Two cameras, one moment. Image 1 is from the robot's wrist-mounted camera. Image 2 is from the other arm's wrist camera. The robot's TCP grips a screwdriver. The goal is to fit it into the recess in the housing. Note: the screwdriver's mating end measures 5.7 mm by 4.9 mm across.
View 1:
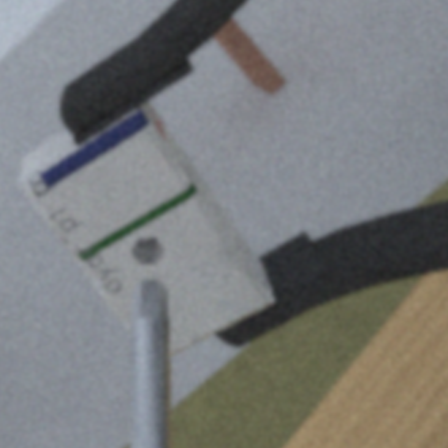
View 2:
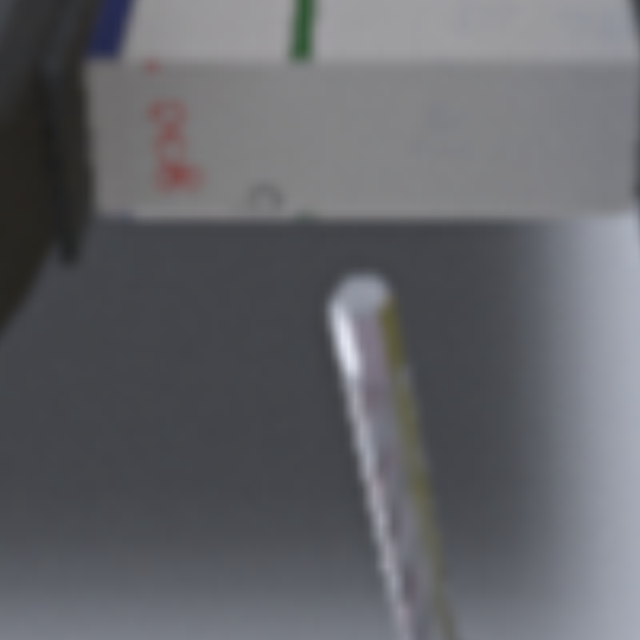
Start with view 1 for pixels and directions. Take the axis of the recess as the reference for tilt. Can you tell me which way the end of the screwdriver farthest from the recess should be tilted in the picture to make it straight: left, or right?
Right
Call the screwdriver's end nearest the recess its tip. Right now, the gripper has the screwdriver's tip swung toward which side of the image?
Right
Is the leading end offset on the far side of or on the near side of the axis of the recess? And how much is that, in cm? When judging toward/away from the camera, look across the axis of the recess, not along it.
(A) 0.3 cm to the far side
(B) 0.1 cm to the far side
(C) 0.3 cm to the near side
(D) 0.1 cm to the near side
D
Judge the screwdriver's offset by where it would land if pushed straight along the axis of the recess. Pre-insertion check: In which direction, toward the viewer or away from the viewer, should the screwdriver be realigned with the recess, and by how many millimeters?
Away from the viewer, 1 mm
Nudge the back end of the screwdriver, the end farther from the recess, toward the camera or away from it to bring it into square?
Toward the camera
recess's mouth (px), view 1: [147, 251]
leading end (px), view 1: [150, 290]
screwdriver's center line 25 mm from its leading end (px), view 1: [151, 399]
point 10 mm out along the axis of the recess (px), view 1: [151, 277]
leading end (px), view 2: [360, 294]
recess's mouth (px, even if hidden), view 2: [372, 143]
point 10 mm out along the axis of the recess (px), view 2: [373, 236]
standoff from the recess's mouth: 1.7 cm
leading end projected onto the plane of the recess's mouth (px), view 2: [359, 144]
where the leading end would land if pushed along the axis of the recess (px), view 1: [144, 246]
